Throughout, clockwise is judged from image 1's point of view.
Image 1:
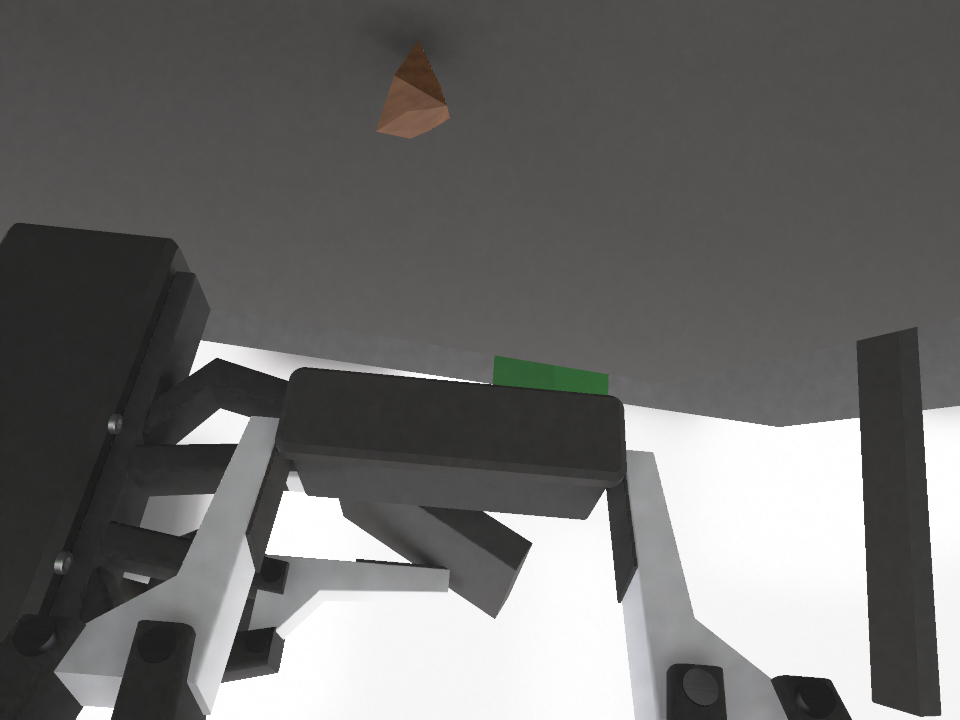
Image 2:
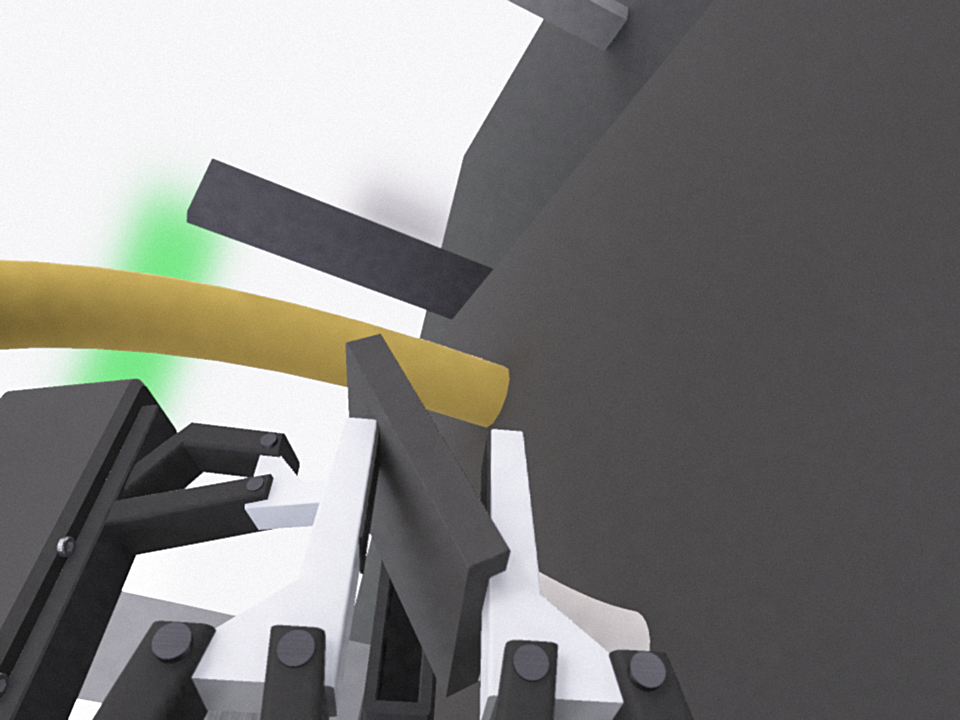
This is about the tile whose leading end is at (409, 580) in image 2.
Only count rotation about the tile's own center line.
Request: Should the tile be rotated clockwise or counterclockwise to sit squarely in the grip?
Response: counterclockwise

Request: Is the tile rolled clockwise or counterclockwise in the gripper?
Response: clockwise
